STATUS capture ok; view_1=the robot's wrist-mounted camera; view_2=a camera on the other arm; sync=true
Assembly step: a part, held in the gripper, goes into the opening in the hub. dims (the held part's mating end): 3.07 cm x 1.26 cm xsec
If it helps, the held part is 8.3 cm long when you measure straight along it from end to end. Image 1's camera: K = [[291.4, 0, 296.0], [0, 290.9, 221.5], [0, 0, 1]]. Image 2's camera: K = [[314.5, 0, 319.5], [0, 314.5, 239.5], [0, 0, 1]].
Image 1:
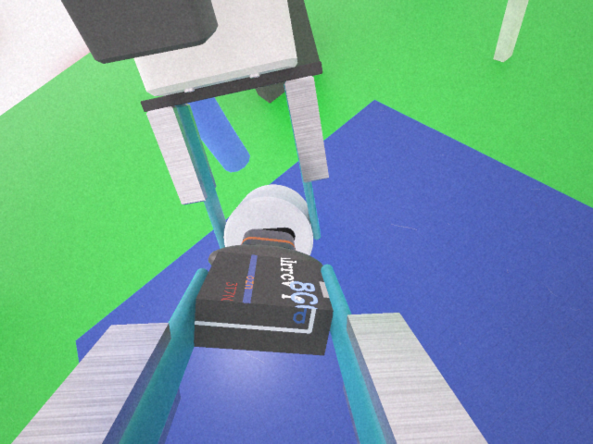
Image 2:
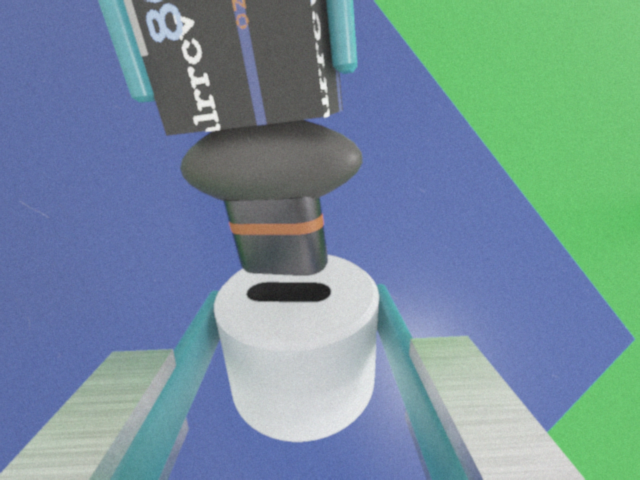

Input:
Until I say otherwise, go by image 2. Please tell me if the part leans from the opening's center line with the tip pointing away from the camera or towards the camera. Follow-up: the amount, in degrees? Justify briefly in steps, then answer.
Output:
If it were straight, the part would be seen about 61° from end-on
It's seen about 62° from end-on
Its rear end leans 62 - 61 = 1° away from the camera, so its tip points towards the camera
Answer: towards, 1°

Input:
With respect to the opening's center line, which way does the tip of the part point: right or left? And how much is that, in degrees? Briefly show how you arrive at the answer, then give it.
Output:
Tip at (284, 265)
50 mm back along its center line: (251, 103)
If it were straight, that would be at (268, 102)
The difference has a component of 17.4 px left
At about 3.78 px/mm, that's 17.4 / 3.78 = 4.6 mm
Its rear end leans asin(4.6 / 50) = 5° that way, so its tip points right
Answer: right, 5°

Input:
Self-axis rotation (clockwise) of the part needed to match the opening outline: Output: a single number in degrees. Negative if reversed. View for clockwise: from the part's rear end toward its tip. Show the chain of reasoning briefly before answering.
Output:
Across its tip, its midline runs from (246, 264) to (325, 267)
Matched to the opening, that would run from (242, 268) to (326, 262)
So it's rolled about 13° clockwise
Answer: -13

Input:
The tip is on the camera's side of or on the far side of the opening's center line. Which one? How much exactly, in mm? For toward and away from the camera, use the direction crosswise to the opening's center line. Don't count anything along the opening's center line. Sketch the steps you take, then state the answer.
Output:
Image 2: tip at (284, 265), opening at (288, 291)
Image 1: tip at (268, 239), opening at (271, 237)
Let g be the gap along the axis, d the offset away from image 2's camera, and s the offset to the right in image 2
s ≈ -0.7 mm
In image 2 it looks 8.7 mm out along the axis: 0.83 g + 0.56 d = 8.7
In image 1 it looks -1.2 mm across the axis (right is positive): 0.55 d - 0.83 s = -1.2
Solving: g = 12.7 mm, d = -3.2 mm
Answer: camera's side, 3.2 mm

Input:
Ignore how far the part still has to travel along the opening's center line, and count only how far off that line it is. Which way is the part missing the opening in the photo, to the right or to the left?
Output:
It's missing it to the left.

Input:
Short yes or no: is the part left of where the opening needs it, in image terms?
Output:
Yes

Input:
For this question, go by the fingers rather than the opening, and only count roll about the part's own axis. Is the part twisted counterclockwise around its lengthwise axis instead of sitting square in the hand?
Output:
no
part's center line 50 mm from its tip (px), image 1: (266, 280)
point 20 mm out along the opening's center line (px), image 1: (268, 249)
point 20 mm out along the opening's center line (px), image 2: (284, 241)
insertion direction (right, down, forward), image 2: [0.03, 0.91, 0.42]
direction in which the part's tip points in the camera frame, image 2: [0.13, 0.90, 0.41]
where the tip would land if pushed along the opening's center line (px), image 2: (287, 297)
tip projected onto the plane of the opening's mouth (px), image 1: (271, 232)
